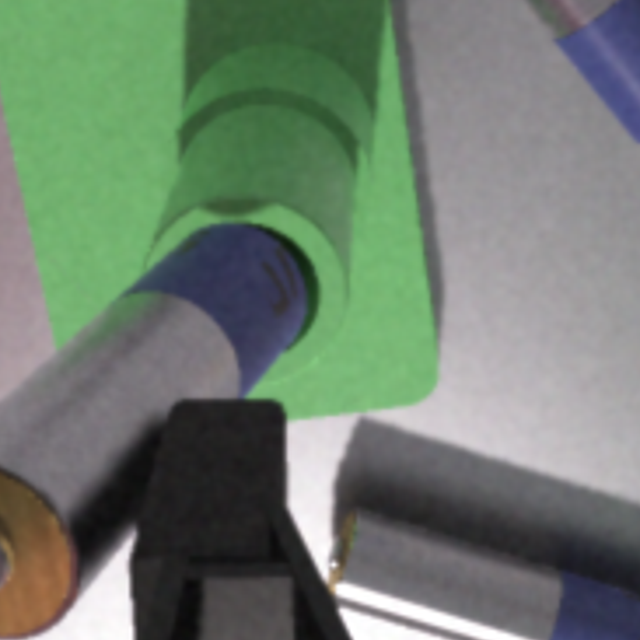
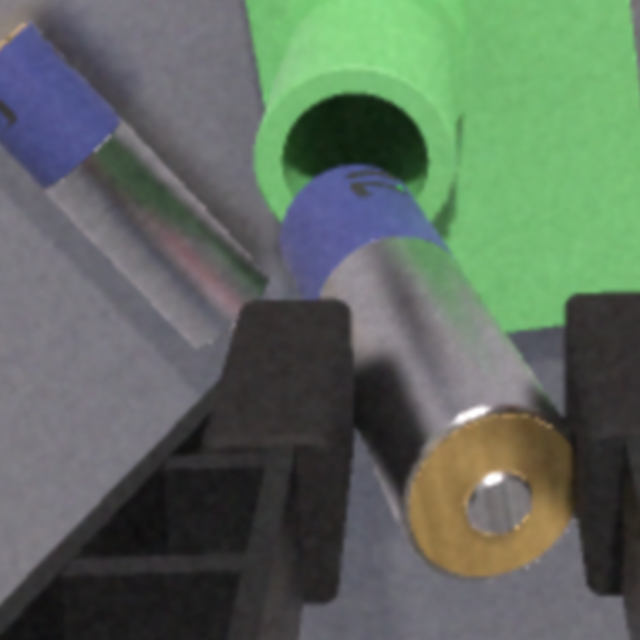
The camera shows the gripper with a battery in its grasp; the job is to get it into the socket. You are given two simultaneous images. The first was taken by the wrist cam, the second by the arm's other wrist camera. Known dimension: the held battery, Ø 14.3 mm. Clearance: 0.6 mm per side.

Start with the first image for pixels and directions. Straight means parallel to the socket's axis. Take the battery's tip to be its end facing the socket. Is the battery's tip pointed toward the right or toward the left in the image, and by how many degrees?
Toward the right, 15°

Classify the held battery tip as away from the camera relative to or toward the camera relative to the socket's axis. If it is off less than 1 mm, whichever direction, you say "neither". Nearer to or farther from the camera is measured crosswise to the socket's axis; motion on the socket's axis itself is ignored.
Toward

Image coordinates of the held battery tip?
(236, 291)

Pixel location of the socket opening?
(244, 293)

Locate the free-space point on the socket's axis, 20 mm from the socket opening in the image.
(226, 379)

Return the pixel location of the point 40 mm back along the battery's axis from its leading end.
(49, 485)

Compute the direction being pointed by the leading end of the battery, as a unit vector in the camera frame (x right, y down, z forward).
[0.25, -0.29, 0.92]

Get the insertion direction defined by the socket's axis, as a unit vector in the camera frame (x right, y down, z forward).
[-0.01, -0.31, 0.95]

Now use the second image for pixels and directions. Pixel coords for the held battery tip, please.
(350, 231)

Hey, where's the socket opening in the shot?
(355, 162)

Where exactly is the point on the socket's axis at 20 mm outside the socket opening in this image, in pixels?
(344, 236)

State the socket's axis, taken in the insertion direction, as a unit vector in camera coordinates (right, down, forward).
[-0.04, -0.25, 0.97]

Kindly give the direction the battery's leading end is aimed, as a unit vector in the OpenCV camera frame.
[-0.30, -0.25, 0.92]

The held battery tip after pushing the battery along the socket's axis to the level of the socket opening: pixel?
(355, 197)

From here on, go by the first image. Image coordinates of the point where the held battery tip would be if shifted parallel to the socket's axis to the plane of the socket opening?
(244, 256)
